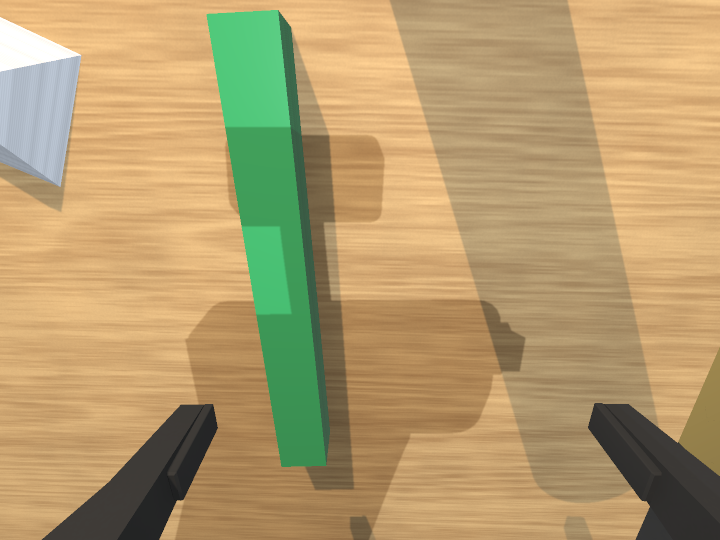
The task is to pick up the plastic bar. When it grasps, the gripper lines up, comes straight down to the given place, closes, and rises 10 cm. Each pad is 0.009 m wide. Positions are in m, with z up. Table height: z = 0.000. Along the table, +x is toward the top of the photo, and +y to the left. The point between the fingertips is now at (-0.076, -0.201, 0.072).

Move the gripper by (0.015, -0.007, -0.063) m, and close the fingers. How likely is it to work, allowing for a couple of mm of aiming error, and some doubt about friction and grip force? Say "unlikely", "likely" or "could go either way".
unlikely

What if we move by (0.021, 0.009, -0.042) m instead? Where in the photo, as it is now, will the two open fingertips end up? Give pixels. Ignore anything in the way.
(225, 286) and (511, 284)
